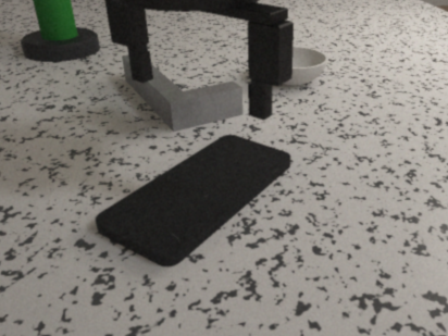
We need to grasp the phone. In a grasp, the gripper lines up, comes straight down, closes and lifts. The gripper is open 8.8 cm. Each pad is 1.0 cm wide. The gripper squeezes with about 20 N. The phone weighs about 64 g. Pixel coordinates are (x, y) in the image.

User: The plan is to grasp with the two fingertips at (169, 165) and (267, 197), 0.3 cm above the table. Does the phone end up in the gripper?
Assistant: Yes.
